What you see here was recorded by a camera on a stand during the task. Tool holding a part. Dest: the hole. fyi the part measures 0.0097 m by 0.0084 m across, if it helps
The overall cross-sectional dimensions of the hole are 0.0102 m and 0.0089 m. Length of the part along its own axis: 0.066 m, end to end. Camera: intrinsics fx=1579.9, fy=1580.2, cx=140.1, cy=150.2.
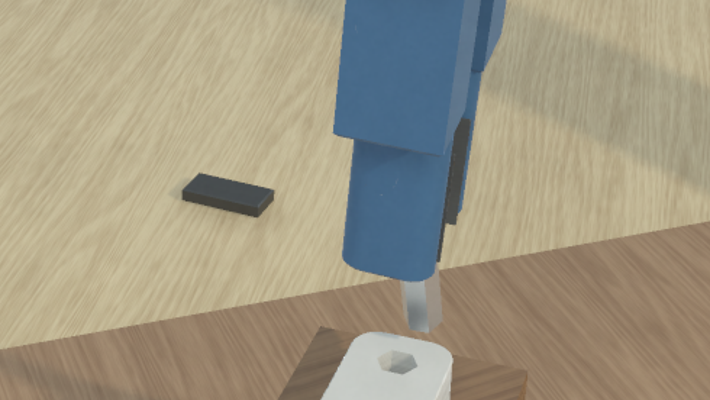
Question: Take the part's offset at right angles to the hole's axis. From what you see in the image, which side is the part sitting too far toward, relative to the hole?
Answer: The right
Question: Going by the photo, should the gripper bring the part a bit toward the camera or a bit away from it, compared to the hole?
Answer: A bit toward the camera, 9.0 mm.
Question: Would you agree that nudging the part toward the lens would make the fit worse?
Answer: No
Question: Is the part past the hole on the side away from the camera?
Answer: Yes
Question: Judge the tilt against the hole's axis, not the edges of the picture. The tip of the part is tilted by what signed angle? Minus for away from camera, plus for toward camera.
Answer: -20°
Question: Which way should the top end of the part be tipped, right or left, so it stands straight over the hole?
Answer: It should be tipped right.
